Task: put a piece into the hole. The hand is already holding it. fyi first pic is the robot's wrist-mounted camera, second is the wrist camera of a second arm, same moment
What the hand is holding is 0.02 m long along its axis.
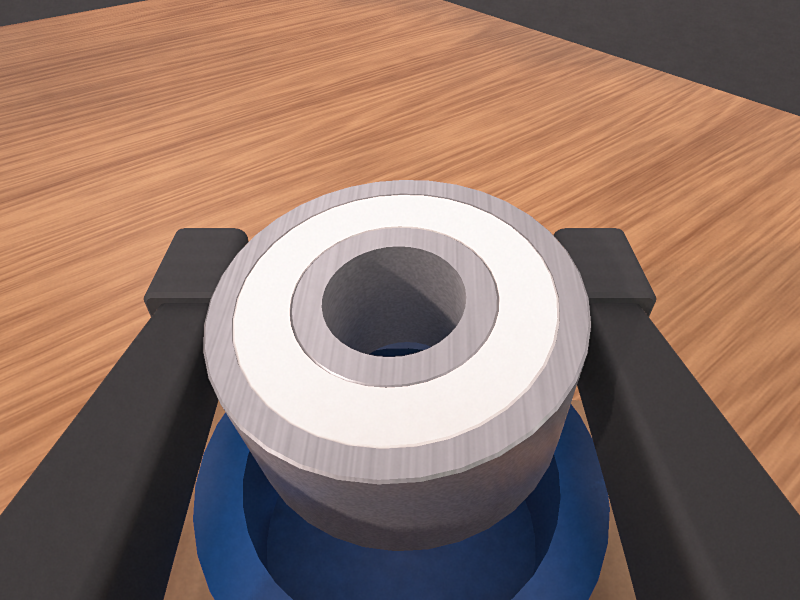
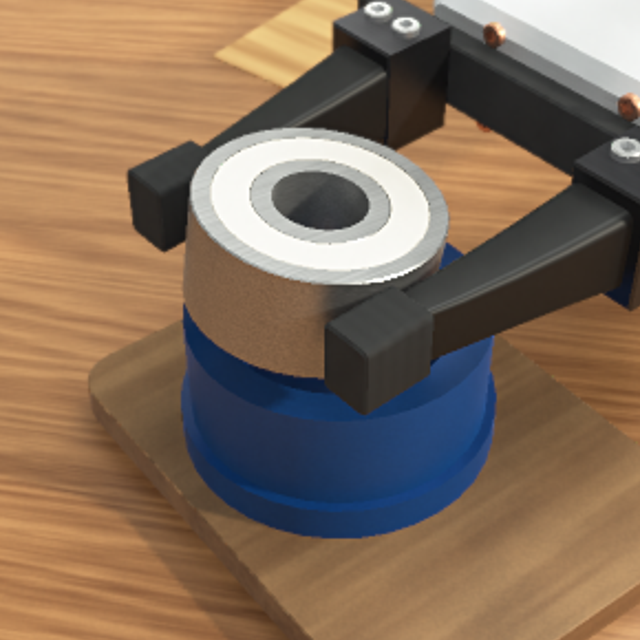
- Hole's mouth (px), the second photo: [338, 308]
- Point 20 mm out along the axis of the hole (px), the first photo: [401, 374]
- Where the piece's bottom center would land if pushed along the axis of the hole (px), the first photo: [404, 420]

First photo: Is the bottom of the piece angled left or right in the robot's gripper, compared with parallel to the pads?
Right
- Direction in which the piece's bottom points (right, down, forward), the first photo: [0.07, 0.65, 0.76]
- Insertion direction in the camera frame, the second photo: [0.03, 0.71, 0.70]

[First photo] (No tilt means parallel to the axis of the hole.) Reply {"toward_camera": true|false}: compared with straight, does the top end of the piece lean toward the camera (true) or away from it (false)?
{"toward_camera": true}
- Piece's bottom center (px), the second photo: [305, 292]
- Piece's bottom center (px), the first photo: [404, 389]
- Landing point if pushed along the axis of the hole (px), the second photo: [306, 324]

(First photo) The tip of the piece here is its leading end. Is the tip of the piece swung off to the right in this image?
Yes.

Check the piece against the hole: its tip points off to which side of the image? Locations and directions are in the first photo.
Right
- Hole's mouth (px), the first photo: [401, 463]
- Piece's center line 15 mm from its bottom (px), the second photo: [316, 225]
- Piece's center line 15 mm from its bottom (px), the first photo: [397, 325]

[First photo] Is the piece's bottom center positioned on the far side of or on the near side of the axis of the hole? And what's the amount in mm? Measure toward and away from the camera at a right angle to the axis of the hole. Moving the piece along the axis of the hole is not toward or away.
7.4 mm to the far side

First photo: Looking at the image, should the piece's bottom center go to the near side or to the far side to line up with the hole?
Near side
